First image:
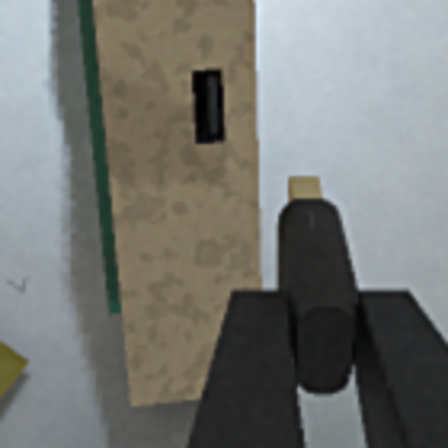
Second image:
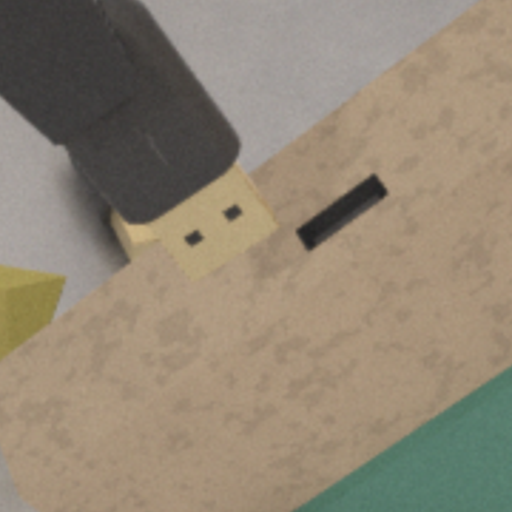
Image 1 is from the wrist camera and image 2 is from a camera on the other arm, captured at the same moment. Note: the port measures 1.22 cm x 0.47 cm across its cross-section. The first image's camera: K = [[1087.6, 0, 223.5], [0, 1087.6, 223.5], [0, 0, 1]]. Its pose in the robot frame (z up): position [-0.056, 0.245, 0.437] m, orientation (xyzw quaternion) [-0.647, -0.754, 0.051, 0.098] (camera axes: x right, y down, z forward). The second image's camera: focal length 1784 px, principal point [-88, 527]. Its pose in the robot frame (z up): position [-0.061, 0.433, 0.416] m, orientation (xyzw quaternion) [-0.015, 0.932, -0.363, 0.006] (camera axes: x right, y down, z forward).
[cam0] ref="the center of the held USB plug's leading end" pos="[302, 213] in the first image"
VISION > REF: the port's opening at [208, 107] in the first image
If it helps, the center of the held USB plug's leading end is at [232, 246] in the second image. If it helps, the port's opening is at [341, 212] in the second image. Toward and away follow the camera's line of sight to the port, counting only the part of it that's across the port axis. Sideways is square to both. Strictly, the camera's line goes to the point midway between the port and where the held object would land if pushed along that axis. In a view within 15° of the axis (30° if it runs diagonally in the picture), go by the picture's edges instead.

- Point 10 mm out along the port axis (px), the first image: [217, 131]
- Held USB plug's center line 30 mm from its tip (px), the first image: [318, 314]
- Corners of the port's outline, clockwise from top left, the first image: [191, 70], [222, 68], [225, 142], [195, 144]
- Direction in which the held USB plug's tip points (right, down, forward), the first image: [0.00, -0.41, 0.91]
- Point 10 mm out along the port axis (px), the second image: [304, 168]
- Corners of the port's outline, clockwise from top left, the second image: [294, 230], [375, 171], [390, 194], [307, 253]
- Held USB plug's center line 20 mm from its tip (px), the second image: [145, 132]
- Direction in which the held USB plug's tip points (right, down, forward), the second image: [0.59, 0.54, 0.59]
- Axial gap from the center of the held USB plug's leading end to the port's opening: 17 mm
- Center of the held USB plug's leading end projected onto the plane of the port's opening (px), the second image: [301, 320]
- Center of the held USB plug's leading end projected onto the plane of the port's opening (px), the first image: [280, 165]
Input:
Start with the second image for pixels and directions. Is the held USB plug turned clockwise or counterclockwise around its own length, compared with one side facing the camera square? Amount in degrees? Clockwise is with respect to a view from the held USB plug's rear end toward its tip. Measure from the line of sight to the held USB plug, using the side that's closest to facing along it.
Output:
Clockwise, 8 deg
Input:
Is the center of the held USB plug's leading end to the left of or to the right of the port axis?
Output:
Left
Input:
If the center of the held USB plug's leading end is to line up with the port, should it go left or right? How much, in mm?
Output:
Right, 12 mm
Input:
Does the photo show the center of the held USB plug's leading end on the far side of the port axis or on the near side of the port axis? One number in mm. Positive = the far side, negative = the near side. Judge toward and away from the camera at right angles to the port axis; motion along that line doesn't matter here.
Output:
-10
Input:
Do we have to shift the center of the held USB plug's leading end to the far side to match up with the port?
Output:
Yes
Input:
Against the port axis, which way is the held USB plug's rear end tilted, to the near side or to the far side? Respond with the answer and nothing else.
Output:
Far side
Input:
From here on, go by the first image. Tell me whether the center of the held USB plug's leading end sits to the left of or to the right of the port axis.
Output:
Right
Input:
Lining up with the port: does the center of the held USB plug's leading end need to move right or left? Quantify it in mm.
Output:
Left, 7 mm
